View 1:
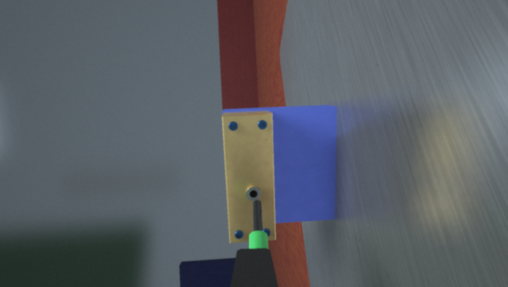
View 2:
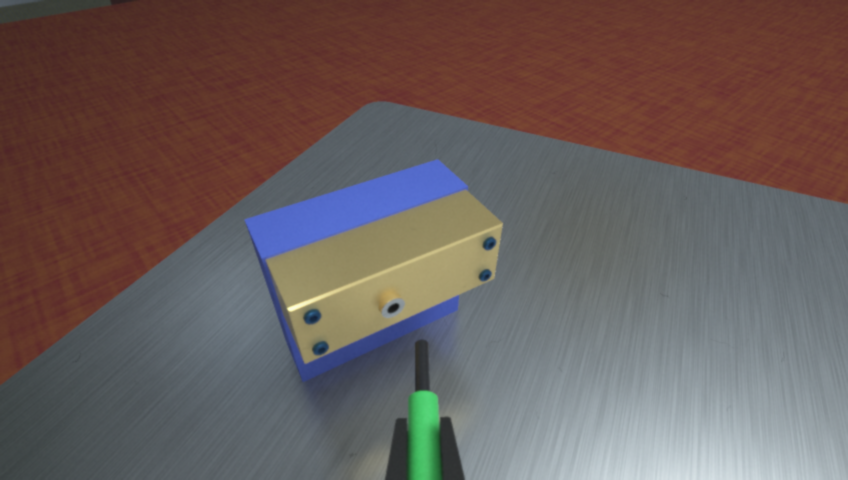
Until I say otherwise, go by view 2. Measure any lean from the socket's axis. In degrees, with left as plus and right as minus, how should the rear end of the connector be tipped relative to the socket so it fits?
-26°
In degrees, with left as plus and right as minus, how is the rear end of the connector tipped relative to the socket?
+26°
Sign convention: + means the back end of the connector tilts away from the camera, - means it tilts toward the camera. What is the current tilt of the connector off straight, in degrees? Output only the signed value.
-13
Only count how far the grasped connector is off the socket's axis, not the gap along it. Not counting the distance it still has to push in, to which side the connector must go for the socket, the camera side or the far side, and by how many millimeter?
To the camera side, 1.3 mm.
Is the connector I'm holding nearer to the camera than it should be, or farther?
It's farther than it should be.
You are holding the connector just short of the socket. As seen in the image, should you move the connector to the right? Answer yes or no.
No
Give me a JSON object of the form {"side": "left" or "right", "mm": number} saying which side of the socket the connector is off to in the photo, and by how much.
{"side": "right", "mm": 1.3}
